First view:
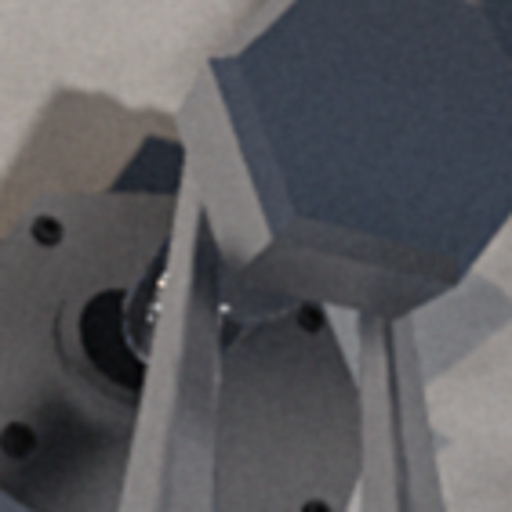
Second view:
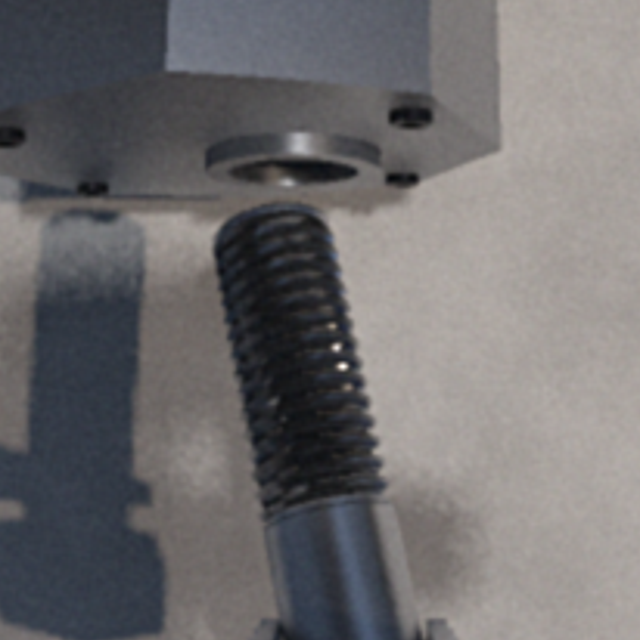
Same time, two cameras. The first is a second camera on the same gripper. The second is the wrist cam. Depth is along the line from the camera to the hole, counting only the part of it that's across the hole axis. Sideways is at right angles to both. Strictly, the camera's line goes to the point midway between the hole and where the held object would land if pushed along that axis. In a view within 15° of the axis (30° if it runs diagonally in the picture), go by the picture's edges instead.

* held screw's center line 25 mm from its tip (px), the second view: (298, 372)
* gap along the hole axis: 10 mm
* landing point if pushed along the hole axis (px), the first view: (151, 347)
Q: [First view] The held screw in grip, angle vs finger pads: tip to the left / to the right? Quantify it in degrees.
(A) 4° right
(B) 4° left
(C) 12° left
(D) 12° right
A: D
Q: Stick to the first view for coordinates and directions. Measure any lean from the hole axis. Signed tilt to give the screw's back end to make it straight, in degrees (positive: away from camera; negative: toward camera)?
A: +24°
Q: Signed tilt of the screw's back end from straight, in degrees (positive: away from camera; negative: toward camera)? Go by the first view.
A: -24°
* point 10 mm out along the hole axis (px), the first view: (158, 311)
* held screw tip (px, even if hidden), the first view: (176, 320)
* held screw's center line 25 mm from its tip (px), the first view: (210, 287)
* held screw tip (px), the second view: (270, 232)
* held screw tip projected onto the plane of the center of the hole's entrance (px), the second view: (270, 172)
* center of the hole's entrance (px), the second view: (293, 172)
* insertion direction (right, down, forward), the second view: [0.00, -0.99, -0.14]
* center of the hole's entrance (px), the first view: (133, 338)
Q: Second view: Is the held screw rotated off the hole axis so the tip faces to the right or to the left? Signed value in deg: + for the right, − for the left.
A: -10
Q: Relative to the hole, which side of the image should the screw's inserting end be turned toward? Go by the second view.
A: Right
